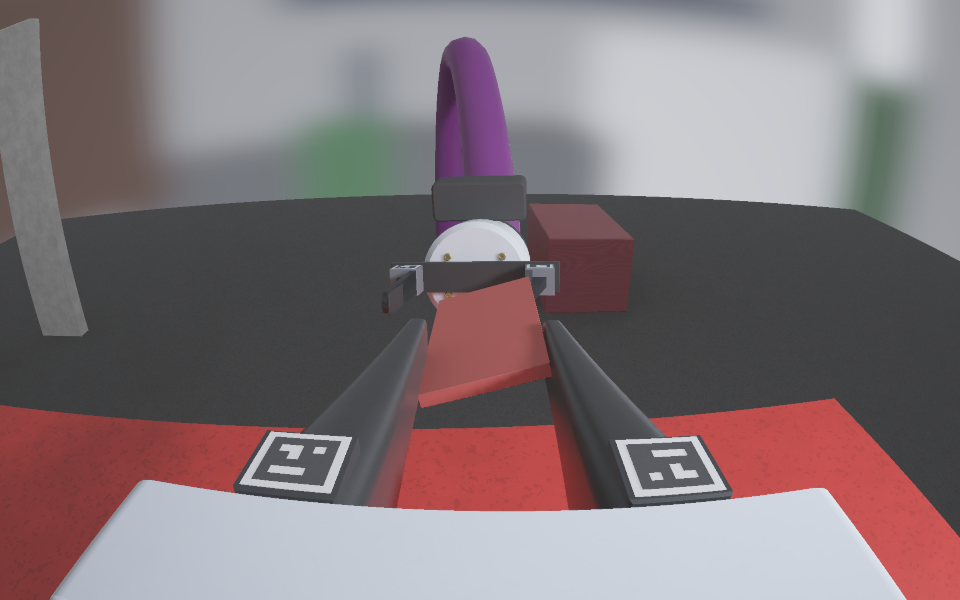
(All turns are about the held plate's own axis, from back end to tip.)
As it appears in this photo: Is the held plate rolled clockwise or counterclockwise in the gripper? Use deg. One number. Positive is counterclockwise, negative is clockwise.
16.5
